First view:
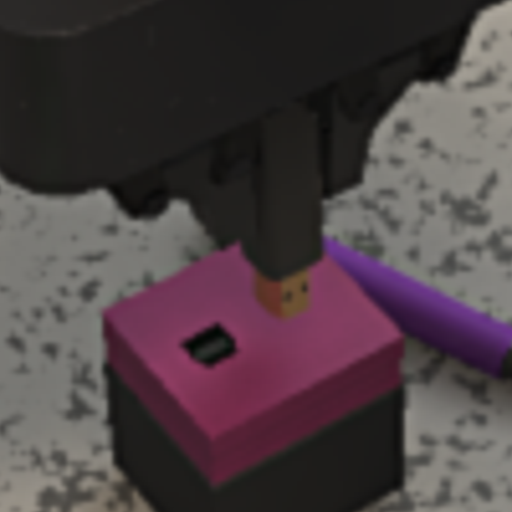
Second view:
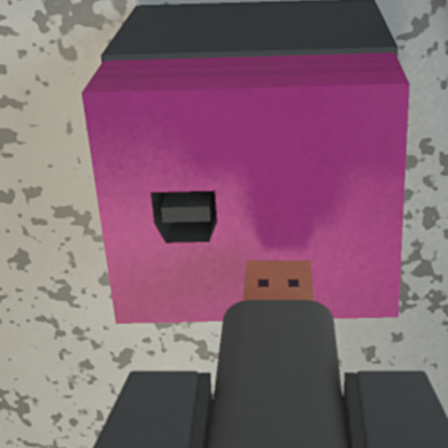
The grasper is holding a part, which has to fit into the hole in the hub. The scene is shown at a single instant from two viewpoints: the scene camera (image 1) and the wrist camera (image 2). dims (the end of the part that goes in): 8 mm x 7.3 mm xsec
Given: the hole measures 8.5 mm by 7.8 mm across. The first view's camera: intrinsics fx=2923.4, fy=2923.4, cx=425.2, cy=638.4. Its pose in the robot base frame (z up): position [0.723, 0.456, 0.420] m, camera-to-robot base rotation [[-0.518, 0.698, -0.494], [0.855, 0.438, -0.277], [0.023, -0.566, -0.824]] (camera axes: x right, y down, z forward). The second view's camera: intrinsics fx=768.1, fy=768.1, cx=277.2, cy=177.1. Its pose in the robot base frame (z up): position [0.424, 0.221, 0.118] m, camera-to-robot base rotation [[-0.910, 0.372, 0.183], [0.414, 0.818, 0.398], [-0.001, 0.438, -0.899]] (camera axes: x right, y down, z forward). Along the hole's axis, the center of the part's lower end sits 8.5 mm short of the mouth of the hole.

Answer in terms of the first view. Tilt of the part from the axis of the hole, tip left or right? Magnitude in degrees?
1° right
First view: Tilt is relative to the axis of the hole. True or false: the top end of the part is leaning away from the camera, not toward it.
True
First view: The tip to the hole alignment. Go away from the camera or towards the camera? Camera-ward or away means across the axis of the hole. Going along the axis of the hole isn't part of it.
towards
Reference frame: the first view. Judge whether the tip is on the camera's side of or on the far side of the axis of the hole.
far side
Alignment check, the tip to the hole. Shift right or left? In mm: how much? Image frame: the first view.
13.2 mm left
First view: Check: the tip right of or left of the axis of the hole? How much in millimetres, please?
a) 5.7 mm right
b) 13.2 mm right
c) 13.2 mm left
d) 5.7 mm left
b
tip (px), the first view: (285, 302)
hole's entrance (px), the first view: (211, 346)
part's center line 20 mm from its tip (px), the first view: (280, 219)
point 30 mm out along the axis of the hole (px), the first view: (204, 228)
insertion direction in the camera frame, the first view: [-0.02, 0.57, 0.82]
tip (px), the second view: (278, 284)
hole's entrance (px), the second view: (185, 217)
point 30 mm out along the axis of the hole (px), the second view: (151, 366)
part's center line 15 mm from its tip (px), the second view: (278, 357)
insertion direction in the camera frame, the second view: [0.00, -0.44, 0.90]
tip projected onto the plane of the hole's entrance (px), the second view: (278, 249)
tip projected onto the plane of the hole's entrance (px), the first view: (286, 334)
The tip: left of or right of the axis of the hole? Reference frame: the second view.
right
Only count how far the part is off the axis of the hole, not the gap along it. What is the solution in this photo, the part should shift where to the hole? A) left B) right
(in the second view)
A
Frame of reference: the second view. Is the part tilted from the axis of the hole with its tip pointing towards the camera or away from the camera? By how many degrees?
3° away
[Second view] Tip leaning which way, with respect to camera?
Away from the camera.
